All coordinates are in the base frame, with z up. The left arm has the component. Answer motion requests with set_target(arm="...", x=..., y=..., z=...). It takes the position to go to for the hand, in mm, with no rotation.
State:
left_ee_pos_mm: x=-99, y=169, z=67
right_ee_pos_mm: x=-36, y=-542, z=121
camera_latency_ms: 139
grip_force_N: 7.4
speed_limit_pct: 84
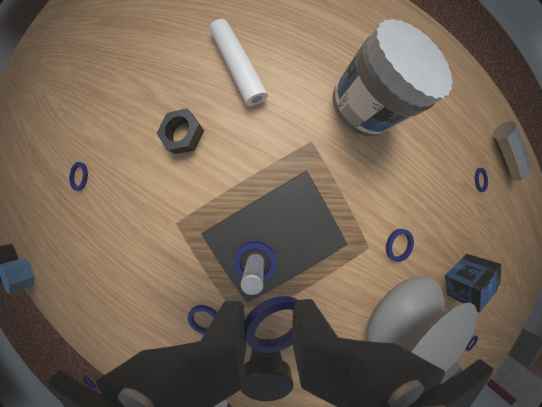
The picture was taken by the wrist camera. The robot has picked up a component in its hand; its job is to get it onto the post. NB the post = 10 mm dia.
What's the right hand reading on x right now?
-36 mm
